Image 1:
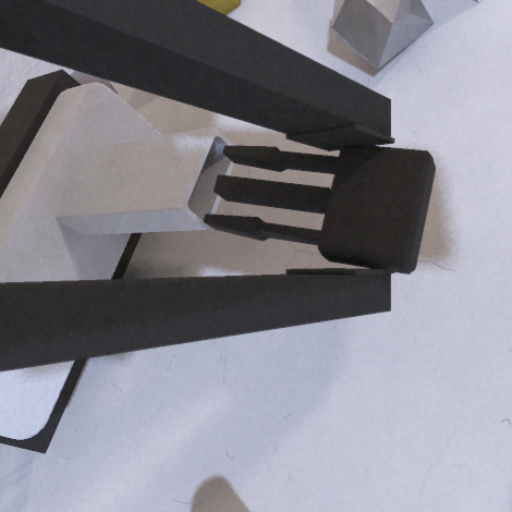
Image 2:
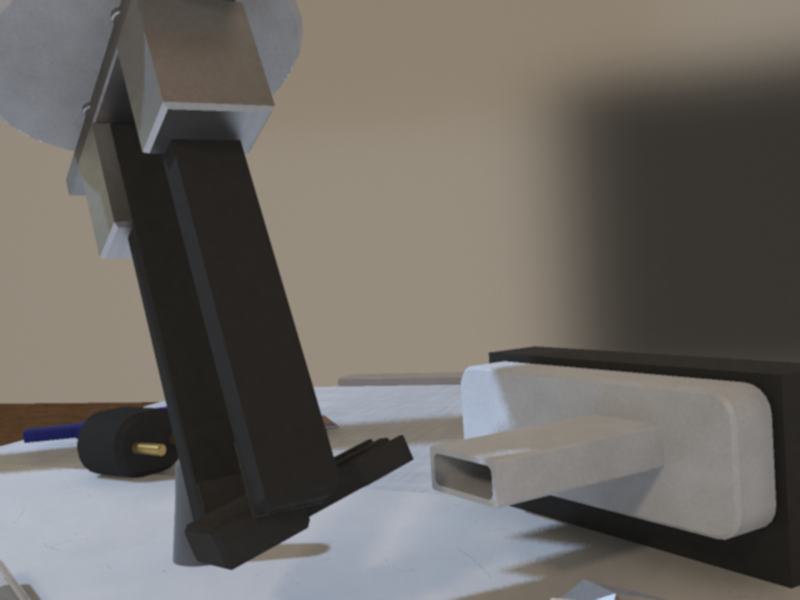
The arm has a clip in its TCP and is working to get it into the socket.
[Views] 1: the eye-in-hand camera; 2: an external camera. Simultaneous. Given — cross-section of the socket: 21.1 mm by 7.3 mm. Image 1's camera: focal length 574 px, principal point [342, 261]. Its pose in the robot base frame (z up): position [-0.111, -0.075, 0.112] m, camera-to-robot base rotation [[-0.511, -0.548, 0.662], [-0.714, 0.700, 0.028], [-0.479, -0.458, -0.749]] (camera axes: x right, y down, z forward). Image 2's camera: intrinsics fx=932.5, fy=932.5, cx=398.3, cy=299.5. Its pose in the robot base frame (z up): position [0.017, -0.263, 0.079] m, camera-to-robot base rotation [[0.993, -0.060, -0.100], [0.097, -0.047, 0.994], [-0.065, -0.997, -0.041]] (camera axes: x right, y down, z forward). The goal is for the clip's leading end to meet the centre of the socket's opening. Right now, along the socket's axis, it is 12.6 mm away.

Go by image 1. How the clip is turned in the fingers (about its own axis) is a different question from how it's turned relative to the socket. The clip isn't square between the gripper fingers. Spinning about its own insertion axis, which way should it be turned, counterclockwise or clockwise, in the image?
counterclockwise
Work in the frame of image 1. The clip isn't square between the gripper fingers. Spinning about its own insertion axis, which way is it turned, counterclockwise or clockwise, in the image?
clockwise
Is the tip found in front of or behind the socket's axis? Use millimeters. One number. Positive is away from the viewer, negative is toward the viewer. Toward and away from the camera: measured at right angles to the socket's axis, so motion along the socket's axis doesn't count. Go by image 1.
-10
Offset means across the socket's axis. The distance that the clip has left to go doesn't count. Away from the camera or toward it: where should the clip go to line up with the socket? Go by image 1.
Away from it
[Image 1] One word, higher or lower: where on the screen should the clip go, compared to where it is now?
higher
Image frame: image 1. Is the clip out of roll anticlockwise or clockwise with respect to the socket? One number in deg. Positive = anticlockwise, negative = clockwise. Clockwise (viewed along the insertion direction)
12
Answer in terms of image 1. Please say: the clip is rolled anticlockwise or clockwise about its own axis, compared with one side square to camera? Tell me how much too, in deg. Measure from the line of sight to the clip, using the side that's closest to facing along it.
18° clockwise
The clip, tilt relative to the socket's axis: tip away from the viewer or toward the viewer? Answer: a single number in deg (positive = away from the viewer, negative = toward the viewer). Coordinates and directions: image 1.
-12
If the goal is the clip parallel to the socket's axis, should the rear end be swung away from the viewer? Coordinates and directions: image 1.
No
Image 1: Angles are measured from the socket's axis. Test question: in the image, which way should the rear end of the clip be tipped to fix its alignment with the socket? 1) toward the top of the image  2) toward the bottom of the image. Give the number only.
1
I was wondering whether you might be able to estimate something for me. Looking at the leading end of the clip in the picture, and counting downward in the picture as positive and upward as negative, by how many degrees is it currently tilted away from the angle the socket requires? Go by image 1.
-11°
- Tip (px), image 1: [220, 187]
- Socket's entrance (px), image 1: [211, 177]
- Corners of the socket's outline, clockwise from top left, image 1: [216, 133], [234, 151], [206, 222], [186, 206]
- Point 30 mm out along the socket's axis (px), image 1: [312, 166]
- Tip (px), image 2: [390, 449]
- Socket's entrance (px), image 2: [462, 475]
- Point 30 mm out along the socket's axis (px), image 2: [341, 502]
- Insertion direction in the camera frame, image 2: [0.84, -0.08, 0.53]
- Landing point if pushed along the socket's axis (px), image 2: [438, 439]
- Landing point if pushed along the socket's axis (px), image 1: [180, 191]
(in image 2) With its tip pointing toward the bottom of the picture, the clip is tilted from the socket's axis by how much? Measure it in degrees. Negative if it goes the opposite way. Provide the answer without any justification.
-15
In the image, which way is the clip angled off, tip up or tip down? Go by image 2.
Tip up
